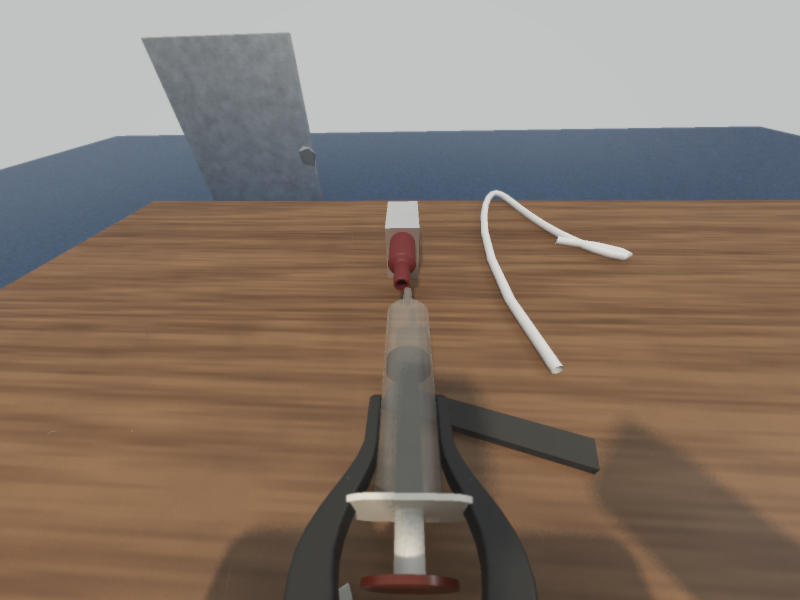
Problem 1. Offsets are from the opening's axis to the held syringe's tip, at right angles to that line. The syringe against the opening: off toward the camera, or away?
toward the camera
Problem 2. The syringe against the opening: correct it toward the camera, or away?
away
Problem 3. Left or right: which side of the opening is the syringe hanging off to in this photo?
right
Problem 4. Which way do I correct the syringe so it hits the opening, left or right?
left
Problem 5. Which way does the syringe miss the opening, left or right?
right
